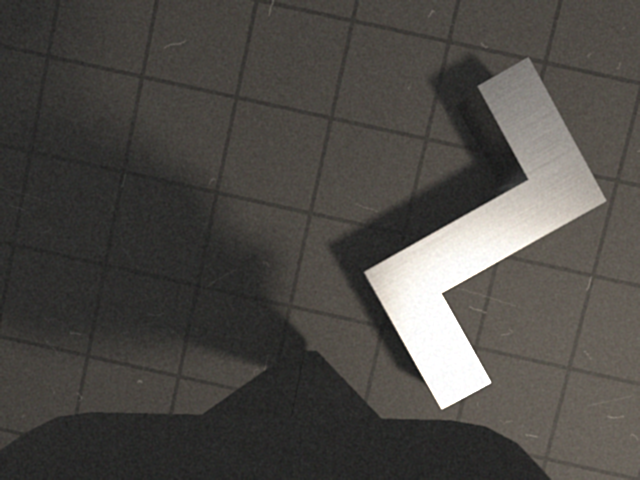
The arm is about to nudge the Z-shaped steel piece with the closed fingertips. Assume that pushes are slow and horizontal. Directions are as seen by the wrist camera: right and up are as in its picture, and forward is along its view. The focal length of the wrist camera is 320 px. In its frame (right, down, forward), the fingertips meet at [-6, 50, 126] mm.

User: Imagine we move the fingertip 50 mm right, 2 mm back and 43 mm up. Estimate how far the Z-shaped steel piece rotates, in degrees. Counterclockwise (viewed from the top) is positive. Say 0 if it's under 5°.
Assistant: 0

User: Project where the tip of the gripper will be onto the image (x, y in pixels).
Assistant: [434, 258]

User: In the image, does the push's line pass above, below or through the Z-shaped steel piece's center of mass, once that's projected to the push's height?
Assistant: Through it
